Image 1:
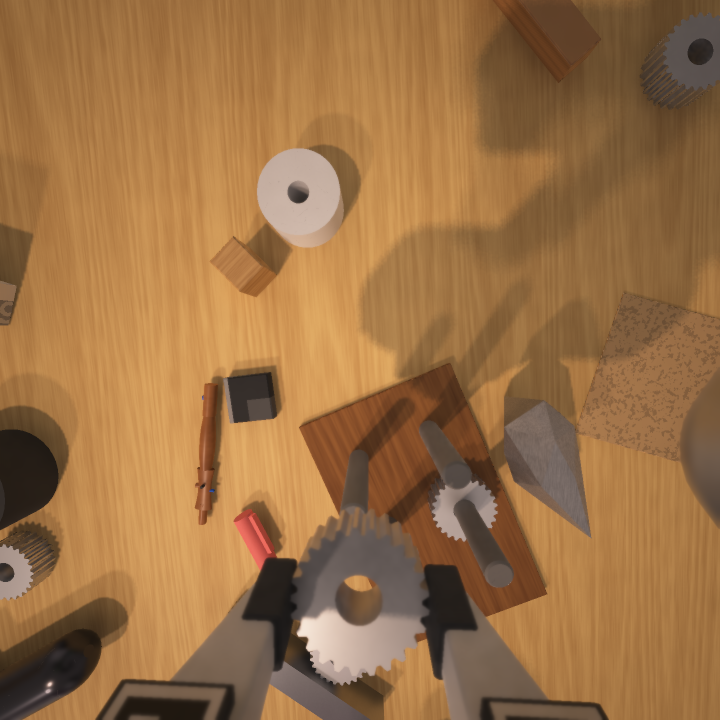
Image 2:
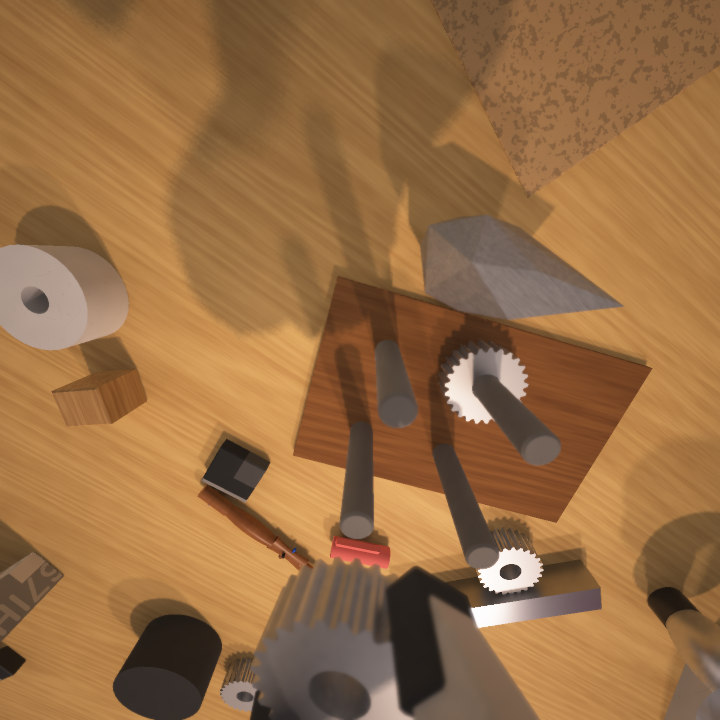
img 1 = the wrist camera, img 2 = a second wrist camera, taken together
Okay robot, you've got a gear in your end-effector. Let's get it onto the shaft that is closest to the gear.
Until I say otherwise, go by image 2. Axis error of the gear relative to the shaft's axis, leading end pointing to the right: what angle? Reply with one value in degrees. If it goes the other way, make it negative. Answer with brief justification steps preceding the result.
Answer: Leading end at x=352, y=622
10 mm back along its center line: x=341, y=684
If it were straight, that would be at x=349, y=689
The difference has a component of 8.3 px to the left
At about 6.07 px/mm, that's 8.3 / 6.07 = 1.4 mm
Its tail end leans asin(1.4 / 10) = 8° that way, so its leading end points to the right
Answer: 8
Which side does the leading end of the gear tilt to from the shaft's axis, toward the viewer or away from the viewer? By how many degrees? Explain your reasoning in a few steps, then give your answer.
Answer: If it were straight, the gear would be seen about 58° from end-on
It's seen about 54° from end-on
Its tail end leans 58 - 54 = 4° toward the viewer, so its leading end points away from the viewer
Answer: Away, 4°
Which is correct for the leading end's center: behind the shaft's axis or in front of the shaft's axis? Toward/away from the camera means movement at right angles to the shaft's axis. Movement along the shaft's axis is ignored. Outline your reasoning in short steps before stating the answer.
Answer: Image 2: leading end at x=352, y=622, shaft at x=356, y=527
Image 1: leading end at x=361, y=569, shaft at x=353, y=518
Let g be the gap along the axis, d the offset away from image 2's camera, and s the offset to the right in image 2
s ≈ 0.1 mm
In image 2 it looks 16.3 mm out along the axis: 0.73 g + 0.69 d = 16.3
In image 1 it looks 3.1 mm across the axis (right is positive): -0.74 d + 0.67 s = 3.1
Solving: g = 26.2 mm, d = -4.1 mm
Answer: In front
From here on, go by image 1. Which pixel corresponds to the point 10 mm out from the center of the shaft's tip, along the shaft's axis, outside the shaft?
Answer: x=351, y=537
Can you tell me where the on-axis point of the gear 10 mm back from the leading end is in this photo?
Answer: x=359, y=596
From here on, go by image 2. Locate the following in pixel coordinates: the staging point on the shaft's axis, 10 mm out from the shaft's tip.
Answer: x=355, y=560
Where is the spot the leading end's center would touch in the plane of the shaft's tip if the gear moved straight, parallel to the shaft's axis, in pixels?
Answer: x=357, y=515
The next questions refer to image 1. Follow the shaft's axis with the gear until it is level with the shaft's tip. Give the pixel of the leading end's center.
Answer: x=363, y=511
